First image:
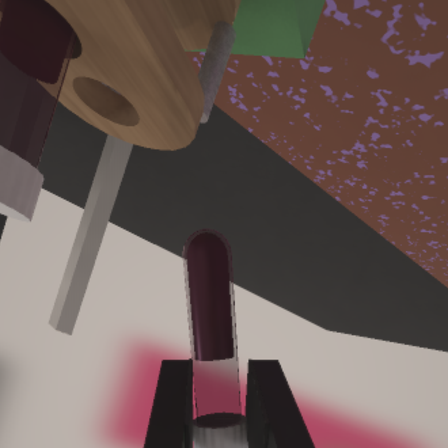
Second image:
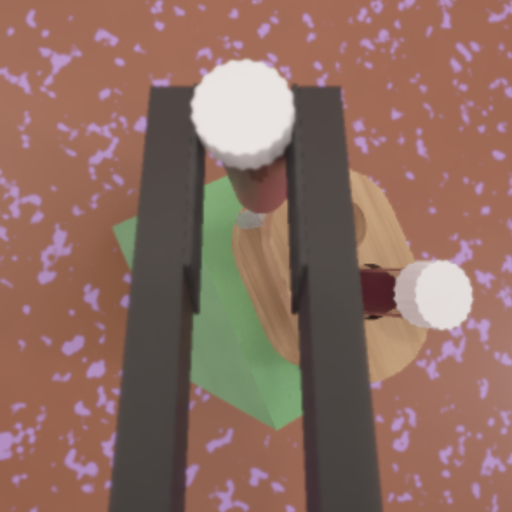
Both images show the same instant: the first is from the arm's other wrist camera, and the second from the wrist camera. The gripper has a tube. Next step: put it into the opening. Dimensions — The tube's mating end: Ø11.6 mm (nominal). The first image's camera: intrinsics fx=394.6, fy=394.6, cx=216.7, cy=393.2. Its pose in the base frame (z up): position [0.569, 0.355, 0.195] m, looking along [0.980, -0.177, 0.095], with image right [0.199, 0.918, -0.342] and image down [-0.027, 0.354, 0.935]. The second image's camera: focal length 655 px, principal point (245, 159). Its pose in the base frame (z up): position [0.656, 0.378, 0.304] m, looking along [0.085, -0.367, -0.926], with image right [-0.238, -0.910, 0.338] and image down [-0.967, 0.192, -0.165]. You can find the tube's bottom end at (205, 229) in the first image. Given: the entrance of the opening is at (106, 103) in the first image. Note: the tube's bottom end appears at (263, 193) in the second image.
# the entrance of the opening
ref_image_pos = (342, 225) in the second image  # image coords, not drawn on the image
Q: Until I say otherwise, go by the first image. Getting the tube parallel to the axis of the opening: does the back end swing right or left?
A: left
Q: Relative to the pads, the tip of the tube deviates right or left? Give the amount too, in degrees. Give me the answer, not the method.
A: 5 degrees left
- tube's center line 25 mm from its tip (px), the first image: (213, 336)
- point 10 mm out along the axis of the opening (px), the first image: (92, 150)
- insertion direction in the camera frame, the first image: [0.34, -0.93, -0.10]
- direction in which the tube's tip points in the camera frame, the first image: [-0.07, -0.97, -0.22]
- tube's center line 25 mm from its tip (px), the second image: (255, 162)
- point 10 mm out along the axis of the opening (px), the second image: (361, 222)
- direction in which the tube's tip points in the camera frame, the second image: [0.08, 0.28, 0.96]
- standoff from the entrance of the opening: 15.3 mm
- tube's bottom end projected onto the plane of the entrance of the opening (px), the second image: (240, 200)
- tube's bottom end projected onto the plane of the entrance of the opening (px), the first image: (227, 164)
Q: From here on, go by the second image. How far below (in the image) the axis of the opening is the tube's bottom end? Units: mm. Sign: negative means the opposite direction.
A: -11.6
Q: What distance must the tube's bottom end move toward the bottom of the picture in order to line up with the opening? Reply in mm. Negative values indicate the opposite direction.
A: +11.6
